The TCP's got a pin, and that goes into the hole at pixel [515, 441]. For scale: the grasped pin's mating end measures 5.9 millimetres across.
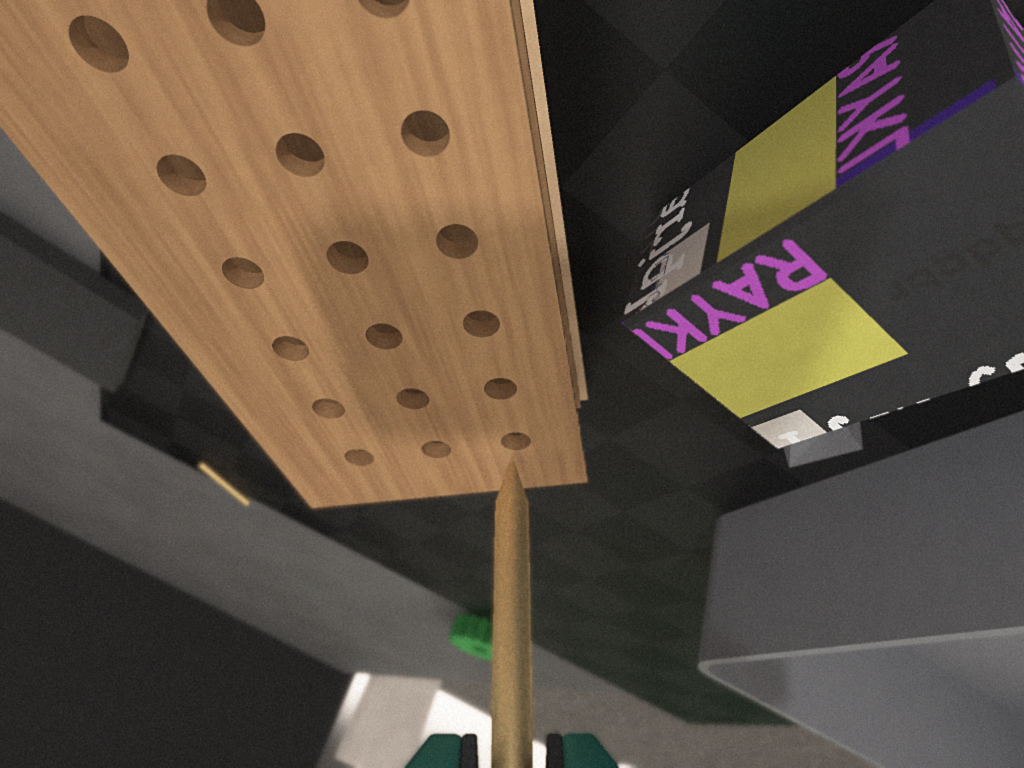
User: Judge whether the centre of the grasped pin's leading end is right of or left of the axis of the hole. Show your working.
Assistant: Tip at (511, 461), hole at (515, 441)
Gap along the axis ≈ 11.5 mm
Pushed straight in, it lands at (511, 413)
Its miss has a component of 3.8 px left
Scale that way ≈ 4.9 px/mm
Offset = 3.8 / 4.9 = 0.8 mm
Final answer: Left
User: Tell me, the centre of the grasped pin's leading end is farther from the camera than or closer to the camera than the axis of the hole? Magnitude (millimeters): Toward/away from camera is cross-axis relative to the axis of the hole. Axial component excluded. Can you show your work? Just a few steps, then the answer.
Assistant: Tip at (511, 461), hole at (515, 441)
Gap along the axis ≈ 11.5 mm
Pushed straight in, it lands at (511, 413)
Its miss has a component of 28.0 px closer to the camera
Scale that way ≈ 2.96 px/mm
Offset = 28.0 / 2.96 = 9.5 mm
Final answer: 9.5 mm closer
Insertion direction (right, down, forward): [0.00, -0.76, 0.65]
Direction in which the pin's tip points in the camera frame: [0.00, -0.76, 0.65]
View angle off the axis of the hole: 54 degrees
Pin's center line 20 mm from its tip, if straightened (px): (511, 562)
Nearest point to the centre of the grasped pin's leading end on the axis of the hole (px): (516, 488)
